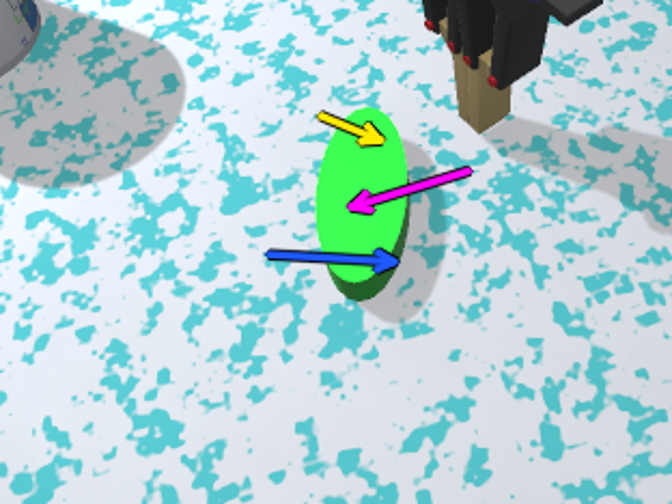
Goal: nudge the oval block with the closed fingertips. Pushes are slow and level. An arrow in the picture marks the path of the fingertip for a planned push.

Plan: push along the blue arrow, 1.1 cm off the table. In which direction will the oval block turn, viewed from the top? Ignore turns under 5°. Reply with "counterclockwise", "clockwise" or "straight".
counterclockwise

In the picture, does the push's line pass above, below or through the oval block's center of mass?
Below it

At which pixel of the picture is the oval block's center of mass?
(364, 199)

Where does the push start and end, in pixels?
From (269, 254) to (394, 261)
